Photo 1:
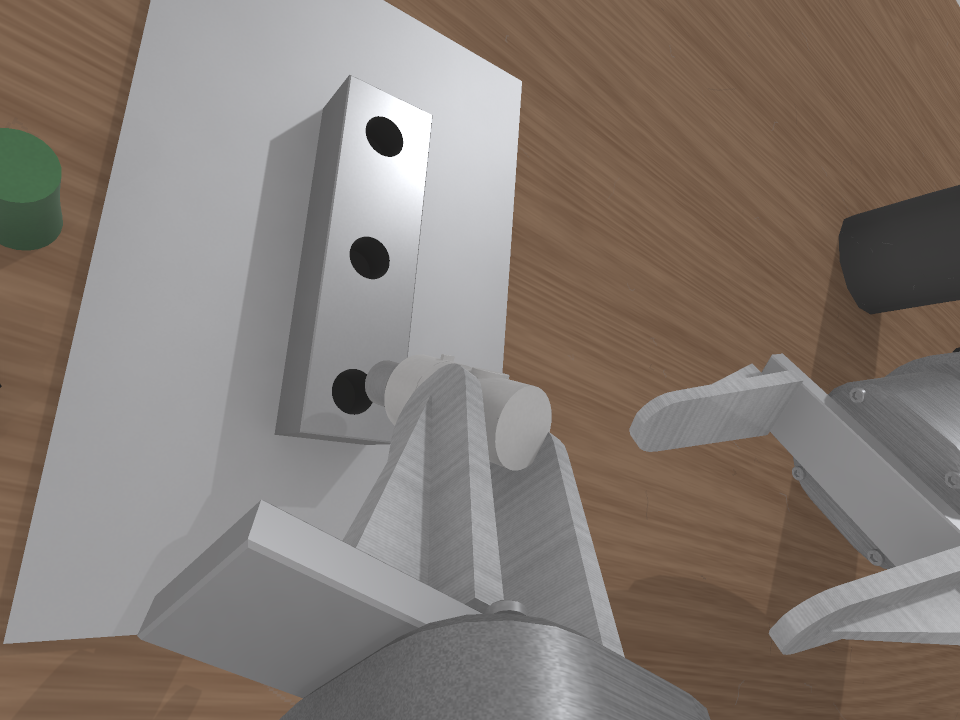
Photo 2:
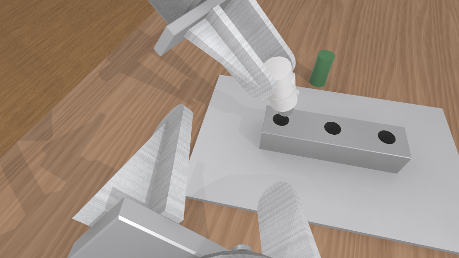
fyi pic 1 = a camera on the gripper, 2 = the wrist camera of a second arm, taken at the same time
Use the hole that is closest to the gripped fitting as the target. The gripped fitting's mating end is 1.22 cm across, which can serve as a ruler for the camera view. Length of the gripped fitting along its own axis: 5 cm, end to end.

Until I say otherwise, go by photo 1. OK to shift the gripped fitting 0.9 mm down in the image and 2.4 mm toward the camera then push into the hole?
No. Swing the gripped fitting's back end 19 degrees up in the image and 8 degrees toward the camera, pivoting on its leading end. Then make that move, and guide it straight in.
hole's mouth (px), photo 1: (353, 391)
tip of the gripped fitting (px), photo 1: (382, 382)
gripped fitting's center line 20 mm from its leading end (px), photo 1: (431, 398)
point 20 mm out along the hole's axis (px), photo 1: (385, 384)
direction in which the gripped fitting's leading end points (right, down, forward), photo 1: [-0.71, -0.17, 0.68]
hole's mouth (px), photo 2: (280, 119)
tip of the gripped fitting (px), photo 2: (285, 109)
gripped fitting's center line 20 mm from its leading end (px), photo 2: (282, 95)
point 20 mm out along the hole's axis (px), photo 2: (285, 102)
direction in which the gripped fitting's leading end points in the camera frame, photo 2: [0.29, 0.45, 0.85]
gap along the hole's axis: 14.1 mm
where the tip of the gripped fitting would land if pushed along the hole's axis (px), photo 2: (282, 121)
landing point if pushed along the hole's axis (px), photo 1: (360, 387)
